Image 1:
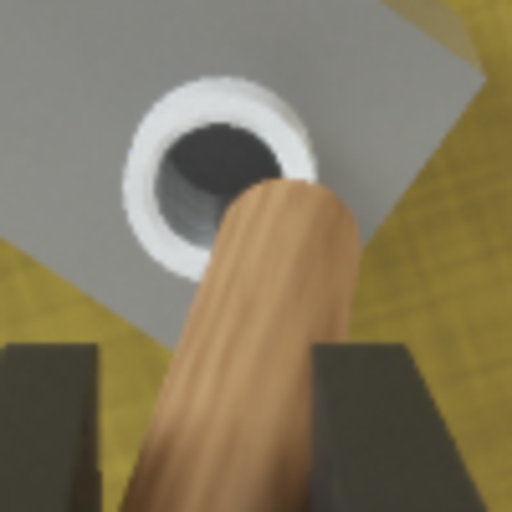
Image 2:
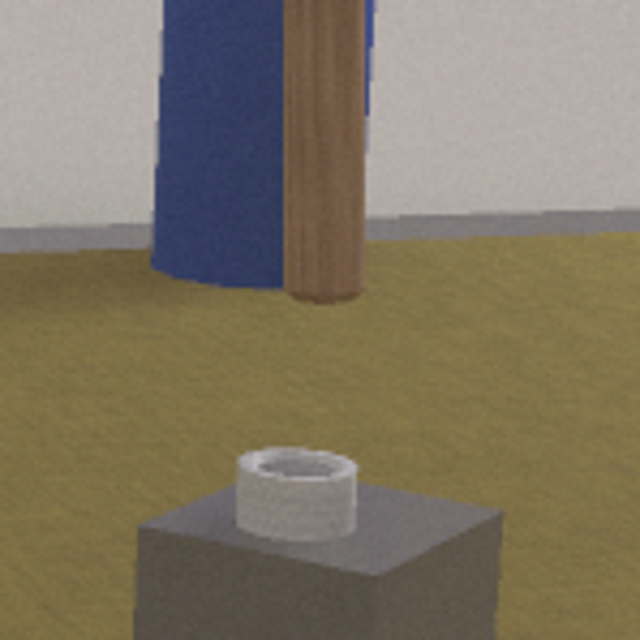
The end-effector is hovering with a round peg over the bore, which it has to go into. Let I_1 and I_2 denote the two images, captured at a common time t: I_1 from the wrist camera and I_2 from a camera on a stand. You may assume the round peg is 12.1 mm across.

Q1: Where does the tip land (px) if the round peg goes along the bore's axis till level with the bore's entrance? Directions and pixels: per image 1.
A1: [289, 173]
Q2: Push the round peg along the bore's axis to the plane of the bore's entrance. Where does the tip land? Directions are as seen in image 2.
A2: [313, 476]
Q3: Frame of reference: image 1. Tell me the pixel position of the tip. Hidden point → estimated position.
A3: [290, 241]
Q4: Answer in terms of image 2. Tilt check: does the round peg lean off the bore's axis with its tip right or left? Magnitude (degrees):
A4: 3 degrees right
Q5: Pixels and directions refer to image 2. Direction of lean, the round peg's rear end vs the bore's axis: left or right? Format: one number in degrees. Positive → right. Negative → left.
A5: -3
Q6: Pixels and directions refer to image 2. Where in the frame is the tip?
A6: [324, 300]
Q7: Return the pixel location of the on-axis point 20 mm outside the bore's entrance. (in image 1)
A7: [213, 239]
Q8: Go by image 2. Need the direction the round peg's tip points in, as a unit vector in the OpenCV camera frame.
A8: [0.01, 0.99, 0.11]
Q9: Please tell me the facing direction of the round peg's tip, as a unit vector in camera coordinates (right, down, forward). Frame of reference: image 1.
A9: [0.11, -0.33, 0.94]
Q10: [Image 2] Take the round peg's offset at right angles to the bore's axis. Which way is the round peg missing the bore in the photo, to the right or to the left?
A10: It's missing it to the right.
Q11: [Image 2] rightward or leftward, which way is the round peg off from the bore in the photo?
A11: rightward
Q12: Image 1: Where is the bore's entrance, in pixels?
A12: [219, 190]
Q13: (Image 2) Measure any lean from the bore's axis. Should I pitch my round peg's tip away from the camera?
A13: Yes.
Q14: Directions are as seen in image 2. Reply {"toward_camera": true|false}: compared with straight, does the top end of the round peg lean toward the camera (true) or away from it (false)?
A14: {"toward_camera": false}
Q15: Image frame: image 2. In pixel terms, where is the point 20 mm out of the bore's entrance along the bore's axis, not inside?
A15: [305, 337]
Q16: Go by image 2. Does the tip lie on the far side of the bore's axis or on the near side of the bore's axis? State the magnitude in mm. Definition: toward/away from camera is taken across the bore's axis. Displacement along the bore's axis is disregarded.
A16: 6.5 mm to the near side
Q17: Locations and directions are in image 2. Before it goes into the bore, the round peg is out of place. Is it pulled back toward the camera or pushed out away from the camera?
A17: Pulled back
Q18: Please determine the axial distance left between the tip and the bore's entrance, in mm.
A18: 27.4
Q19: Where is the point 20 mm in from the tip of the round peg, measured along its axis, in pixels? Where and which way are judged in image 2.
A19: [323, 167]
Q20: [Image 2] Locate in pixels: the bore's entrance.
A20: [298, 464]
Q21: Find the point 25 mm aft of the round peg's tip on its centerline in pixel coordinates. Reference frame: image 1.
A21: [266, 335]
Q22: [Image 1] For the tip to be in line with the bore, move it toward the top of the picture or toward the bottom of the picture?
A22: down
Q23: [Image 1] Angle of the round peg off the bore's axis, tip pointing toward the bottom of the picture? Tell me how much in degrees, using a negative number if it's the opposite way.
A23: -3
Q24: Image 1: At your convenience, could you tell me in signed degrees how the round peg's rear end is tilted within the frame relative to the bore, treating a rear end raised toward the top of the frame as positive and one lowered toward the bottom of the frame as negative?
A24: -3°
